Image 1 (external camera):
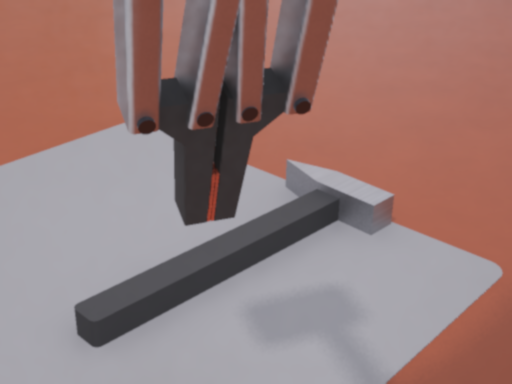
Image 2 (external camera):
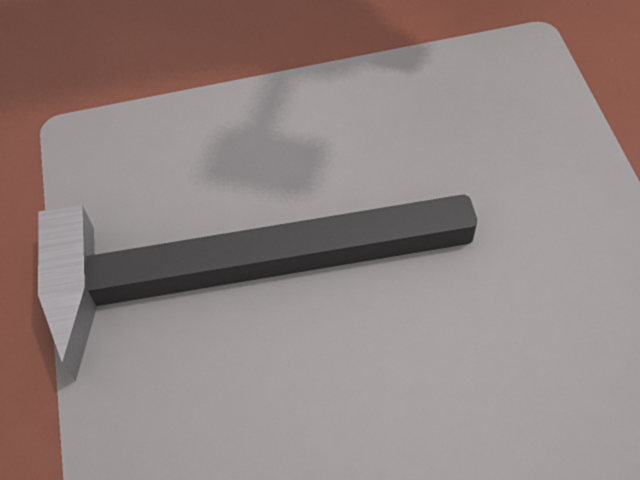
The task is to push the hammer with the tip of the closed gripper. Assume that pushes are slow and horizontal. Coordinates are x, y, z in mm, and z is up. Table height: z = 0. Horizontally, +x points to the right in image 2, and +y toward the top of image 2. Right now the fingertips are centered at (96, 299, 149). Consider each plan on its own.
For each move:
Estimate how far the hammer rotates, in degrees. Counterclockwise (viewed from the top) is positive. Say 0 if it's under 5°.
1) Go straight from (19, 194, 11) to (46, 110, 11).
-19
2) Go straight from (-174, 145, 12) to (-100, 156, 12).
-50
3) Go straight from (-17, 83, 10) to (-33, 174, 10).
32
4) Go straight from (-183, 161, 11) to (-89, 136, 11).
-54
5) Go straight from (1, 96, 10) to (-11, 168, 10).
24
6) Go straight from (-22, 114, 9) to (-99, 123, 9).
29
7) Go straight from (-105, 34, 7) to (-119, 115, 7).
-17
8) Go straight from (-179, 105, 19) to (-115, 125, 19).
0
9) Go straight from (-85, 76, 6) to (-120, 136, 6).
0
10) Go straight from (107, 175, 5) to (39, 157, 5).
0
